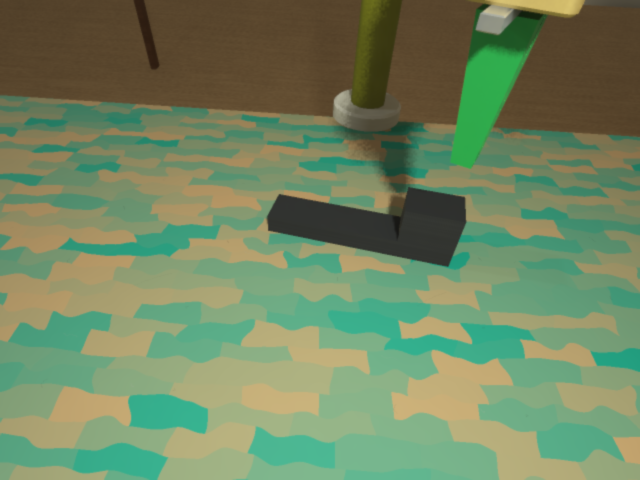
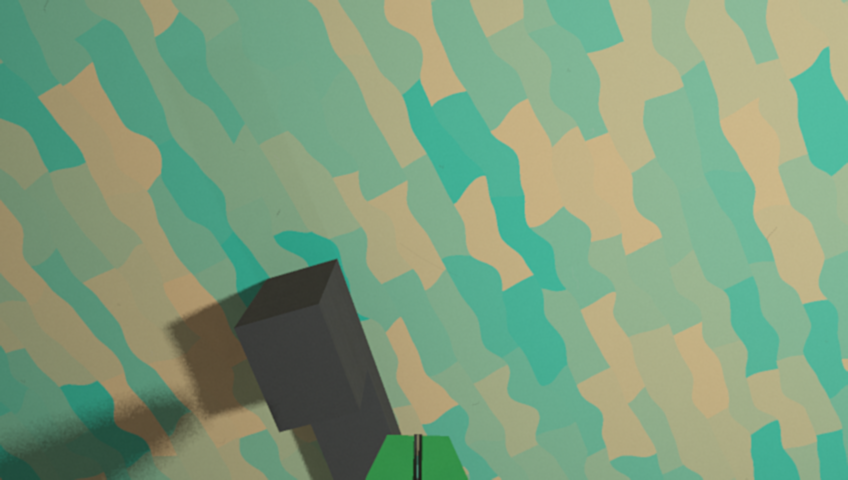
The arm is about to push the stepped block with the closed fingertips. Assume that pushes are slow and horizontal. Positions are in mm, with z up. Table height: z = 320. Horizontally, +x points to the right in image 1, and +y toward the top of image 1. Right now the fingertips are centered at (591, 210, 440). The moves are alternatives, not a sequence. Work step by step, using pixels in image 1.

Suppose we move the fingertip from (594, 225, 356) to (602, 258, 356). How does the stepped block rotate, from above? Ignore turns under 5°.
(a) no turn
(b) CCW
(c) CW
Center of mass: (383, 225)
Path: (429, 244) to (431, 216)
Looking along the push, its line passes 38 mm right of the center of mass.
Pushing on the right turns it counterclockwise.
Answer: b

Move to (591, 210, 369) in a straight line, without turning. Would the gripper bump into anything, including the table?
Path of the gripper's tip: (463, 161) to (434, 246)
Height above the table: 120 mm to 49 mm
Nothing is in the way.
Answer: No

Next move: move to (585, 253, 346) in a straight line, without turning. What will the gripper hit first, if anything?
Path of the gripper's tip: (463, 161) to (409, 228)
Height above the table: 120 mm to 26 mm
After 77 mm, a finger hits the stepped block at (413, 211).
Answer: The stepped block

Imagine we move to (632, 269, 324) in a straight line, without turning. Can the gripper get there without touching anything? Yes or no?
Path of the gripper's tip: (463, 161) to (452, 236)
Height above the table: 120 mm to 4 mm
After 82 mm, a finger hits the stepped block at (463, 215).
Answer: No

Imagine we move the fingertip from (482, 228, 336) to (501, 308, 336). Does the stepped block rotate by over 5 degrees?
Center of mass: (383, 225)
Path: (285, 255) to (310, 195)
Looking along the push, its line passes 72 mm left of the center of mass.
Pushing on the left turns it clockwise.
Answer: Yes.

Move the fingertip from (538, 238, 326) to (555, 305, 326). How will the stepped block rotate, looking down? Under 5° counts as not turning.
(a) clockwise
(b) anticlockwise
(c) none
Center of mass: (383, 225)
Path: (352, 256) to (365, 206)
Looking along the push, its line passes 20 mm left of the center of mass.
Pushing on the left turns it clockwise.
Answer: a

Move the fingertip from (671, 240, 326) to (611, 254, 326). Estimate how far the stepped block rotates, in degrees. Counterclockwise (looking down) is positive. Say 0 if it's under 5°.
Center of mass: (383, 225)
Path: (506, 259) to (433, 245)
The line of the push goes through the center of mass.
That leaves almost no lever to turn it.
Answer: 0
